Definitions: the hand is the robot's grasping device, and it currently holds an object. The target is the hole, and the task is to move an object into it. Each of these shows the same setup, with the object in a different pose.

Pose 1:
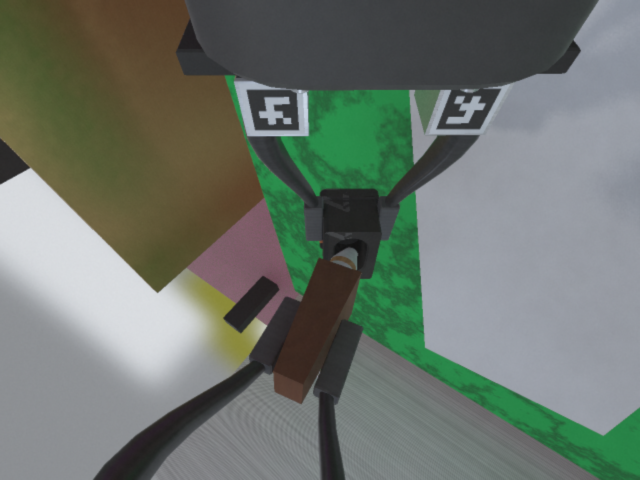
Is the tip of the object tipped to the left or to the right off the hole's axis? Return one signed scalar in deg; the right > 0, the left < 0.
+21

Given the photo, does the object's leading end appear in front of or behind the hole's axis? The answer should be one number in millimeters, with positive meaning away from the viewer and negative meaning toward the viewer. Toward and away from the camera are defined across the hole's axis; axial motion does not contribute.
-2.5

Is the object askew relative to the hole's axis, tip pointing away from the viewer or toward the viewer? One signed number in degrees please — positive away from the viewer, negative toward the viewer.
+13
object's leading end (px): (350,257)
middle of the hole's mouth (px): (350,257)
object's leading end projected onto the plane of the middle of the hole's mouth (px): (349,254)

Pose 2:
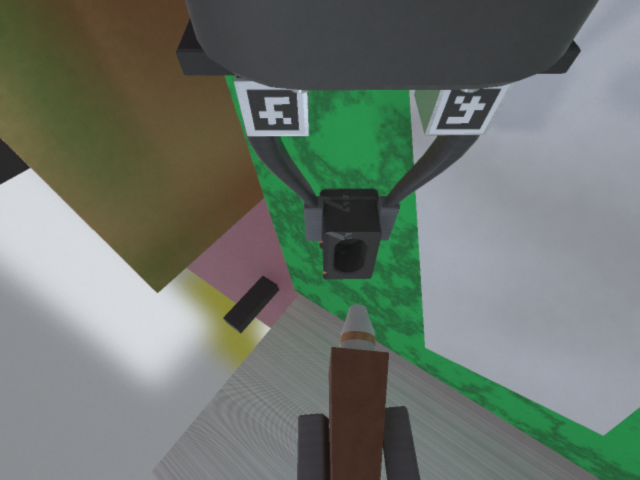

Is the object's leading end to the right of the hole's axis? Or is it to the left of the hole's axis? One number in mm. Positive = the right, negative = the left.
+0.8

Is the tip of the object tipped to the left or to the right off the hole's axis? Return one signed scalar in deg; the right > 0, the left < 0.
+6

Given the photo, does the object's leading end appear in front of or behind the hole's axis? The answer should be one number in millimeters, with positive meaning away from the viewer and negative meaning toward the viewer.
-9.4

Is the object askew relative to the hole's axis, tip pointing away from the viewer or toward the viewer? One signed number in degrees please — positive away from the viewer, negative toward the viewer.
-1
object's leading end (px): (357,311)
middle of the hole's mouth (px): (350,257)
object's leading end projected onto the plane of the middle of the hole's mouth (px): (350,244)

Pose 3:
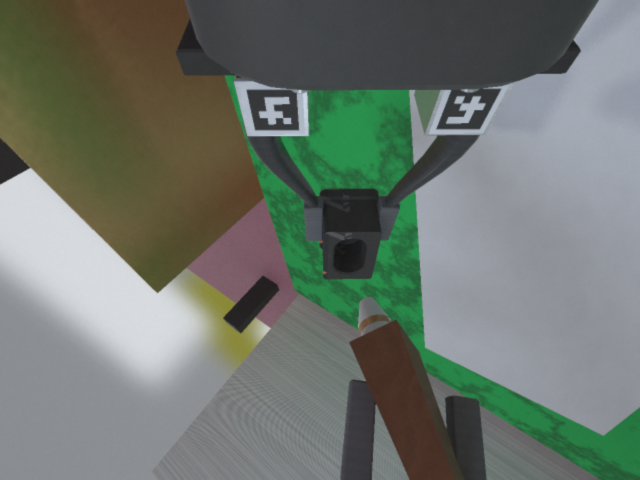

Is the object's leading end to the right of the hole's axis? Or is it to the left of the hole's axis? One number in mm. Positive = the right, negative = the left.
+5.9

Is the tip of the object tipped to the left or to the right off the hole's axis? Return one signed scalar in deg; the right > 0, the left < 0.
-12

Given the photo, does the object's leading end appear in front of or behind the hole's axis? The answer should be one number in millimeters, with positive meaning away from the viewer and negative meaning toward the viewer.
-2.3

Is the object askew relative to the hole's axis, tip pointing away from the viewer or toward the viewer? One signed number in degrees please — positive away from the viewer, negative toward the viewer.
+9
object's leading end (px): (369,305)
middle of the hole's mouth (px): (350,257)
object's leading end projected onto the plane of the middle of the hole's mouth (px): (363,253)
